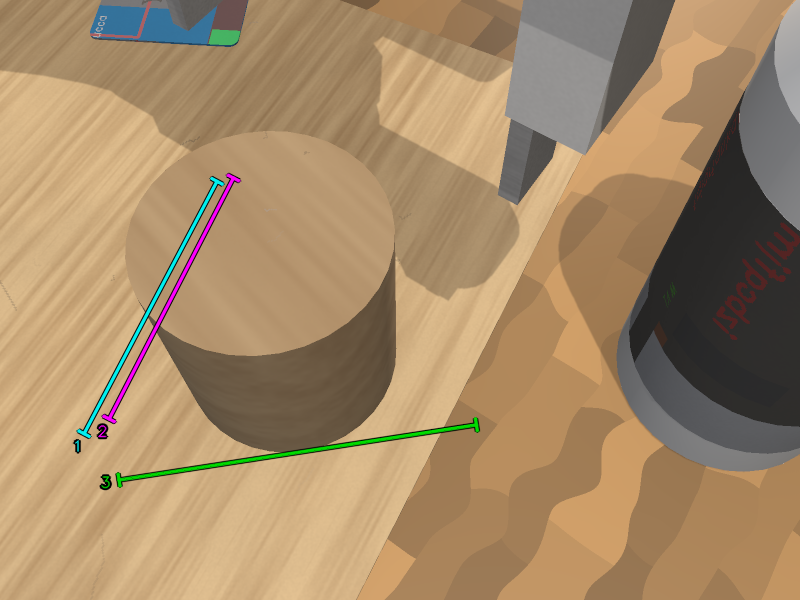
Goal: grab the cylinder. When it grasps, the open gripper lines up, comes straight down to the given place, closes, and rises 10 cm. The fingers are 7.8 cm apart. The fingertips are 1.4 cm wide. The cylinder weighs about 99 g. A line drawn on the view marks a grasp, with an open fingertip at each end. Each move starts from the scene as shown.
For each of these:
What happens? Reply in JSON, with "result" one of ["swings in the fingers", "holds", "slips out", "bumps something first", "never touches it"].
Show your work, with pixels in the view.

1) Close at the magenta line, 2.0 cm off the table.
Open fingertips: (109, 418) and (233, 177)
Way in: clear.
The fingers overlap it by 4.1 cm from their tips.
They meet a corner or a slope.
That's too steep for friction to hold.
Answer: {"result": "slips out"}

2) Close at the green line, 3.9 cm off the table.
Open fingertips: (119, 480) and (476, 424)
Way in: clear.
Between the pads: nothing. They close 0.7 cm to the side of it.
Answer: {"result": "never touches it"}
